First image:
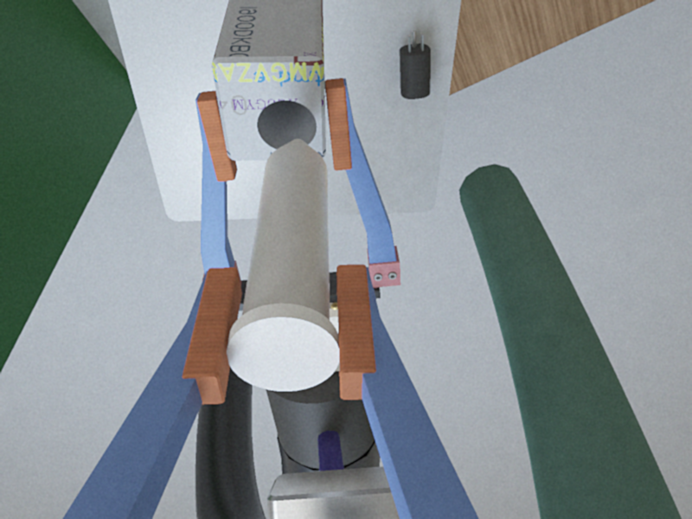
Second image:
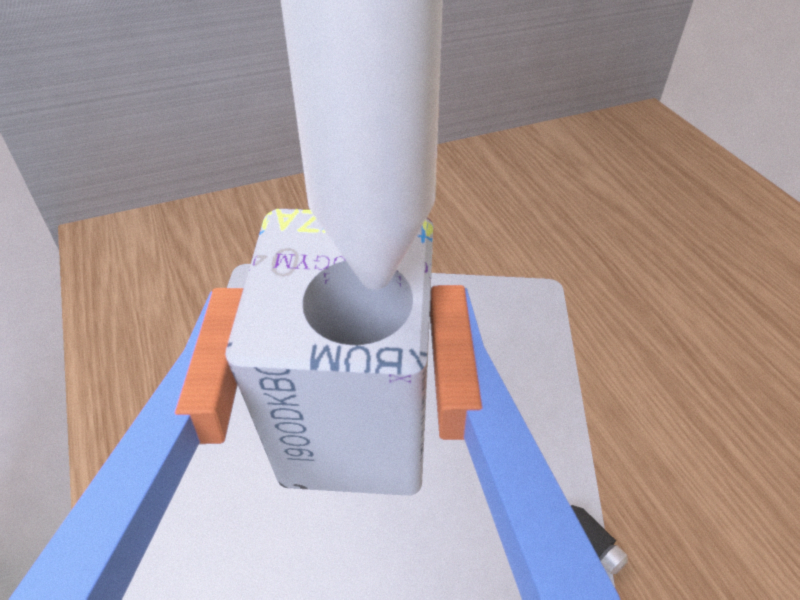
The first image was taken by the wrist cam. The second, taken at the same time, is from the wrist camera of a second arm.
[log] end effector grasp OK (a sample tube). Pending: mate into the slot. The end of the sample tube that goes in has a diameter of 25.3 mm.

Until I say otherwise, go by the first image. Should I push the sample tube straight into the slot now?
No. Tilt the sample tube's rear end 6.8° to the far side, pivoting on its tip. Shift the sample tube 5 mm left and 2 mm to the near side. Then slide it straight in.
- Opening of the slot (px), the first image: [287, 126]
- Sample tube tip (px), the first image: [298, 145]
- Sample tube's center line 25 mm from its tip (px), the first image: [296, 175]
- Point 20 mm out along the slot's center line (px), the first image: [285, 153]
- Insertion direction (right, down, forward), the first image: [-0.04, -0.73, 0.68]
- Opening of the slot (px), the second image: [357, 299]
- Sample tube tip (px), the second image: [375, 279]
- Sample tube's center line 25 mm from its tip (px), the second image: [371, 186]
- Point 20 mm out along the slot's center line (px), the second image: [351, 241]
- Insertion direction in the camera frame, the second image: [0.01, 0.62, 0.78]
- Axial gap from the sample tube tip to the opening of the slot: 11 mm
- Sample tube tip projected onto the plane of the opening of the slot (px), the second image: [377, 308]
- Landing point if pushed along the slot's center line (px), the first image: [298, 131]
